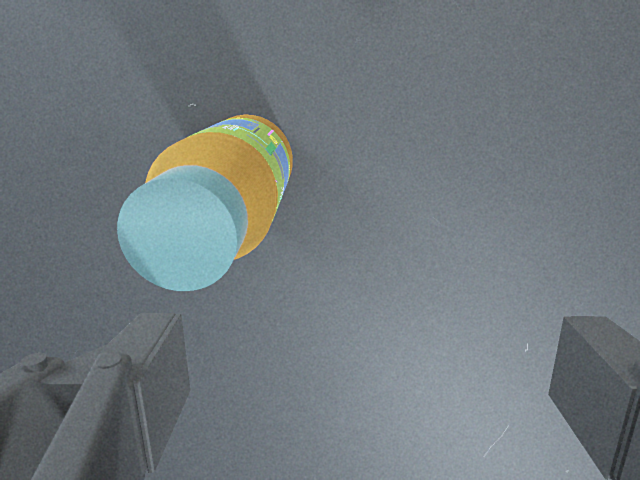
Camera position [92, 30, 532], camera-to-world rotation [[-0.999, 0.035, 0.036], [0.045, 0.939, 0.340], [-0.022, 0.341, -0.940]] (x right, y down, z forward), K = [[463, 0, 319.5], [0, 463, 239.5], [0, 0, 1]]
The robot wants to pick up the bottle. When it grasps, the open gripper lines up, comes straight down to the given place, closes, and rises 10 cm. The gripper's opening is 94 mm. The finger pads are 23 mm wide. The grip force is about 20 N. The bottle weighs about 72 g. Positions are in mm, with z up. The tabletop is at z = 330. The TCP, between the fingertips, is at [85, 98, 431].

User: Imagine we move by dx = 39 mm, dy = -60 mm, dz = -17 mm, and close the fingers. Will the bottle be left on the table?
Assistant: Yes.

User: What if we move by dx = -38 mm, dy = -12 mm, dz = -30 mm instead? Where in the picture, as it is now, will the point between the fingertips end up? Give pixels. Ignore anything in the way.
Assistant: [487, 261]

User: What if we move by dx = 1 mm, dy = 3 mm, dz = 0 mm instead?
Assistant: [366, 365]

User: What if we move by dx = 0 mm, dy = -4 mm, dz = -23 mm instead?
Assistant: [363, 298]
